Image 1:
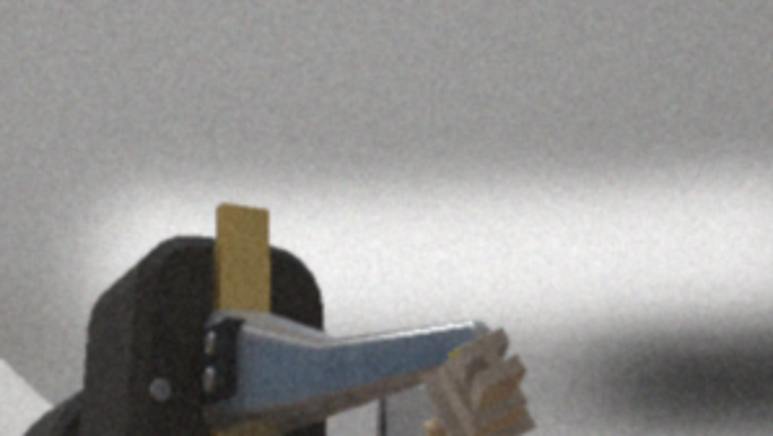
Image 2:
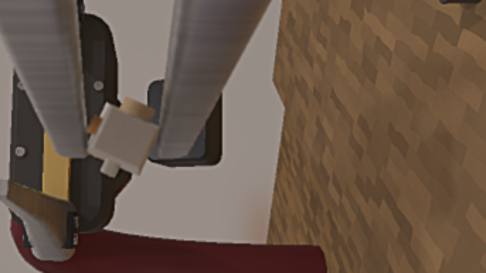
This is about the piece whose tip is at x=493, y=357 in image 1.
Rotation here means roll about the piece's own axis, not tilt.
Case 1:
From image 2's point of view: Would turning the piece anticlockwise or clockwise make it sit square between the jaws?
anticlockwise
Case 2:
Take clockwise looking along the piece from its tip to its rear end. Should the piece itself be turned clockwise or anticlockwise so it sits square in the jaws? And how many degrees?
clockwise, 24.7 degrees
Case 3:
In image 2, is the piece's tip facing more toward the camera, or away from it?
away
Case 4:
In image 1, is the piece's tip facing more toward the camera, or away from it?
toward
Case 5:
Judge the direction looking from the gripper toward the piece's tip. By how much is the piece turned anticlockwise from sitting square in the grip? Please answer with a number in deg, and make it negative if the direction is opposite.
-24.7
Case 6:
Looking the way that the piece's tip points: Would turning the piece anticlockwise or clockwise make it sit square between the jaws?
anticlockwise
